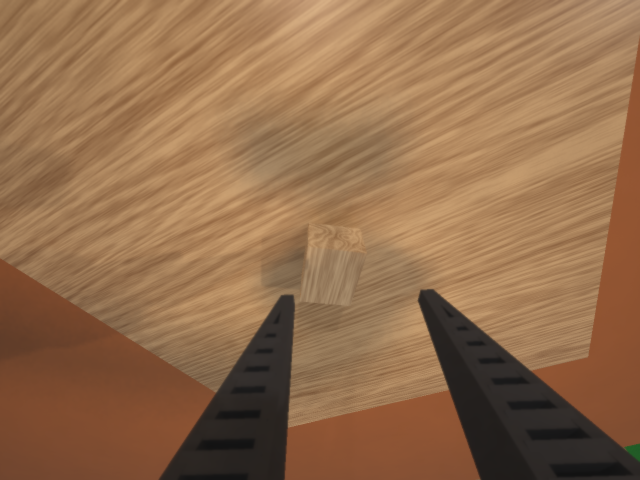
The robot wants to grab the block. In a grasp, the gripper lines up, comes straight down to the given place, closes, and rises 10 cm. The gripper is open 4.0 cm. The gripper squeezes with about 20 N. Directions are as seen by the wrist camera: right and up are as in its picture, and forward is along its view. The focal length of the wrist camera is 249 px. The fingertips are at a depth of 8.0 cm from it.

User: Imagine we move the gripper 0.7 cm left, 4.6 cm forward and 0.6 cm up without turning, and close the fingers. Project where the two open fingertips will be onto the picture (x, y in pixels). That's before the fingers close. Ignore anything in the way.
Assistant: (290, 266) and (369, 263)

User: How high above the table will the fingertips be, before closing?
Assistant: 1.3 cm

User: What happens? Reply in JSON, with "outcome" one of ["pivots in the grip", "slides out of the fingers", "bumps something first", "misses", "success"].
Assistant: {"outcome": "success"}

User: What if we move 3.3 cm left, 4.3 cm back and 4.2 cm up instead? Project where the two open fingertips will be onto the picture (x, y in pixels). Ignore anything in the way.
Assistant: (46, 91) and (312, 78)

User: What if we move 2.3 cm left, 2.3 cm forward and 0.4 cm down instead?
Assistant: (245, 296) and (342, 292)

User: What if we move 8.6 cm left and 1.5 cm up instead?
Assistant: (26, 254) and (149, 249)

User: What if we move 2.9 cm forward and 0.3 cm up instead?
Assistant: (301, 278) and (392, 274)

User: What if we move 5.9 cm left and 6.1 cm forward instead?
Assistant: (200, 273) and (270, 270)

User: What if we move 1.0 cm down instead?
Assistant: (294, 331) and (419, 326)

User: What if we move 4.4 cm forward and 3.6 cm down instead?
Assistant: (303, 350) and (383, 347)

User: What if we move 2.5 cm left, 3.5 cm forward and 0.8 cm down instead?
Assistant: (247, 299) and (333, 296)
